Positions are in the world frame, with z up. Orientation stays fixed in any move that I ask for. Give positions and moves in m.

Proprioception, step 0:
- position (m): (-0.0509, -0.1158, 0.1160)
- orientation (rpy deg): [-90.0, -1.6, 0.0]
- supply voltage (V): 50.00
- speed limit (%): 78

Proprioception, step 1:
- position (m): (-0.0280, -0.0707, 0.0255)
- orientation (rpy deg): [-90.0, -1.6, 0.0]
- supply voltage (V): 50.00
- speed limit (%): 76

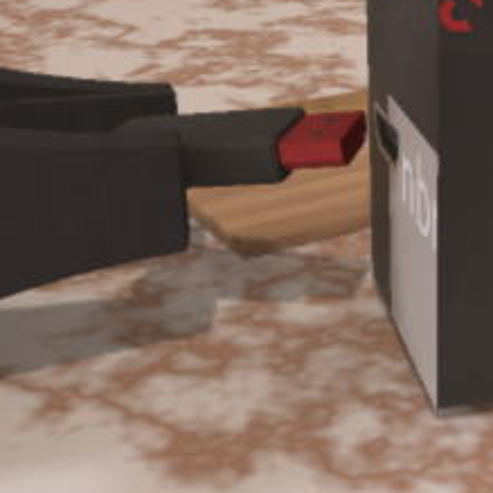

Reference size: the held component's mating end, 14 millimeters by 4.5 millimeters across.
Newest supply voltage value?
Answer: 50.00 V

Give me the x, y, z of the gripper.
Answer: (-0.0280, -0.0707, 0.0255)
